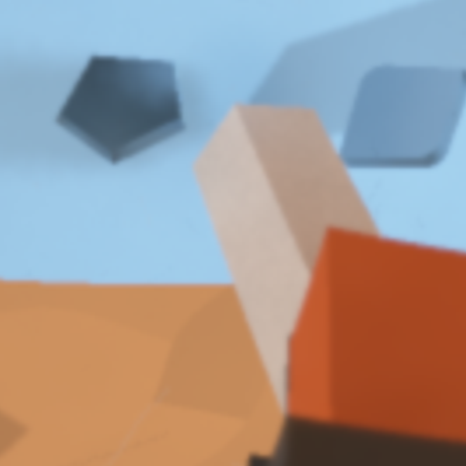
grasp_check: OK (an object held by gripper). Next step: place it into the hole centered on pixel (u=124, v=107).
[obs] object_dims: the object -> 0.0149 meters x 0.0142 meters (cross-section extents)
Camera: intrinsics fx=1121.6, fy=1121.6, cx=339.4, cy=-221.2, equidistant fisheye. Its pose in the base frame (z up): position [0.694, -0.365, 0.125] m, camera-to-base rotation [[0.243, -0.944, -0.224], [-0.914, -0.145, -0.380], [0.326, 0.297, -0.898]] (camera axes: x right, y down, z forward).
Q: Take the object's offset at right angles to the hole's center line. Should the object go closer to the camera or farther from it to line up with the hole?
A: Closer
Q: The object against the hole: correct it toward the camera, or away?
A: toward the camera
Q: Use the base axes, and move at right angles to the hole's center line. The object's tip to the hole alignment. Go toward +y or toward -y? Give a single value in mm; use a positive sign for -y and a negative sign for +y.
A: -14.2
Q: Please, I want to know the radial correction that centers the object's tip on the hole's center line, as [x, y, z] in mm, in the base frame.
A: [0.2, 14.2, 0.0]
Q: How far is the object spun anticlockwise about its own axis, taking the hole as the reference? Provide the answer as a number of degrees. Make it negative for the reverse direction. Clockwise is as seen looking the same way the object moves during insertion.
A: -1
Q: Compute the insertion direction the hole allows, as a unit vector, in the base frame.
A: [0.00, 0.00, -1.00]
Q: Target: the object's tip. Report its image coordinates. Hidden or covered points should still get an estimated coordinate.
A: [258, 146]
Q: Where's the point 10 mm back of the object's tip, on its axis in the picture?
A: [283, 203]
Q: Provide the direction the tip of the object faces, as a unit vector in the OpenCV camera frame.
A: [-0.32, -0.33, 0.89]
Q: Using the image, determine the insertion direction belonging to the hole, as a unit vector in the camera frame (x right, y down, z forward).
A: [-0.33, -0.30, 0.90]
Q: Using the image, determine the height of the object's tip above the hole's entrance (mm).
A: 6.4
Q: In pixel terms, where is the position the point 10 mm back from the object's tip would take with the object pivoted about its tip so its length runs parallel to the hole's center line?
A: [283, 200]
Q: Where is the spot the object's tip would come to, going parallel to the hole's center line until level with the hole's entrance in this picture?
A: [243, 115]
